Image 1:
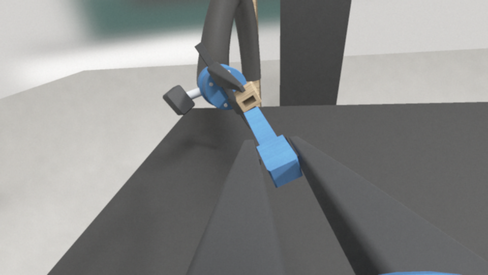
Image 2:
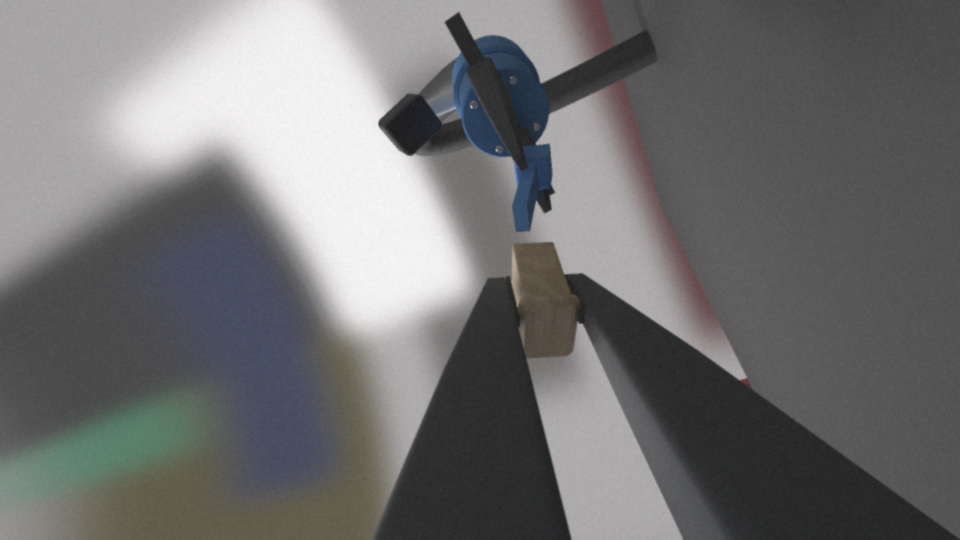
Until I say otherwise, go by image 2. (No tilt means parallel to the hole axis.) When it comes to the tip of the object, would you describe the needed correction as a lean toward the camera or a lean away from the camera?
Away
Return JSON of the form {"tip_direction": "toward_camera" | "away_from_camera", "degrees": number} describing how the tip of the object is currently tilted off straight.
{"tip_direction": "toward_camera", "degrees": 6}
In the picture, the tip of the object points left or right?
left
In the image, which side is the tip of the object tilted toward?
Left
